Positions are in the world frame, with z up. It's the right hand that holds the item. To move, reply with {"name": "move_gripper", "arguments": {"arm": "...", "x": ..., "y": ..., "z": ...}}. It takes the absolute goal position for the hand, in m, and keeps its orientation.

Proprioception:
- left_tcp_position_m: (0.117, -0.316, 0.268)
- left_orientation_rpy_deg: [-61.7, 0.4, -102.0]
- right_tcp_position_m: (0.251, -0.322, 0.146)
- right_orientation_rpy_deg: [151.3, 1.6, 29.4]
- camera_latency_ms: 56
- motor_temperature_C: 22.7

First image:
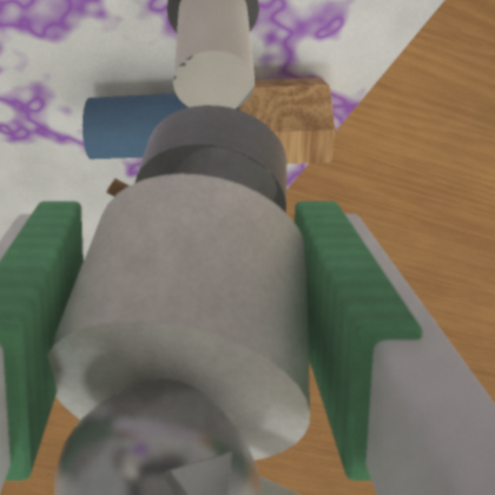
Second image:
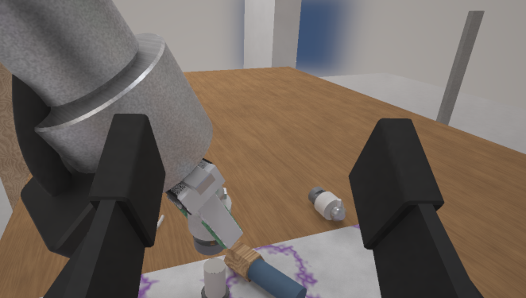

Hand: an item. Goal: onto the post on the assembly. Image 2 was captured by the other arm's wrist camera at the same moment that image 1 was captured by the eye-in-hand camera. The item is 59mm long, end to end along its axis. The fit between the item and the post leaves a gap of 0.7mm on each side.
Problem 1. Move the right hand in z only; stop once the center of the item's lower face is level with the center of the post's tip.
{"name": "move_gripper", "arguments": {"arm": "right", "x": 0.251, "y": -0.322, "z": 0.120}}
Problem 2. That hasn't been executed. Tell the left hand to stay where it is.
{"name": "move_gripper", "arguments": {"arm": "left", "x": 0.117, "y": -0.316, "z": 0.268}}
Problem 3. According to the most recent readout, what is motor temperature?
22.7 C
